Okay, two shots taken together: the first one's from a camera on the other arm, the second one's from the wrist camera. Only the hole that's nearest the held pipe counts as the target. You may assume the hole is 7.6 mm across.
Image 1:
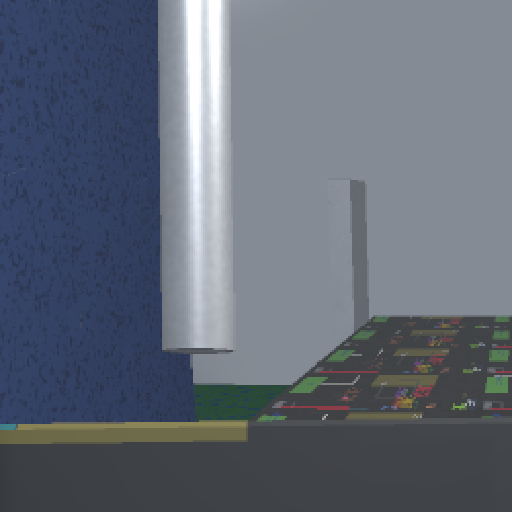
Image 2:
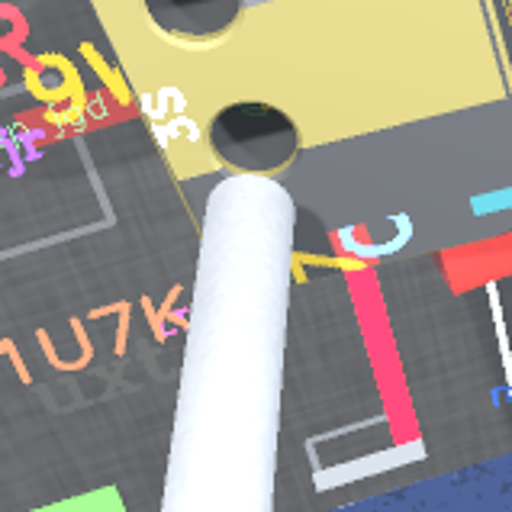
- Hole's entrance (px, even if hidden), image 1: [214, 424]
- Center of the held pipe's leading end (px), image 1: [198, 351]
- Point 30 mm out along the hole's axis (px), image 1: [210, 134]
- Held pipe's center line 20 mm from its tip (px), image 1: [196, 159]
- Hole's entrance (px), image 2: [253, 144]
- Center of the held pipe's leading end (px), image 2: [250, 211]
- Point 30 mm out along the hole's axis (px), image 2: [226, 373]
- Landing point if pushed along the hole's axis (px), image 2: [256, 160]
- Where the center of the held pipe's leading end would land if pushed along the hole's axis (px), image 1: [199, 424]

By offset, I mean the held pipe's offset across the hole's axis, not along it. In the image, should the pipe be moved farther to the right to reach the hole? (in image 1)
Yes

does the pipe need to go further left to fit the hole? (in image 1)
no
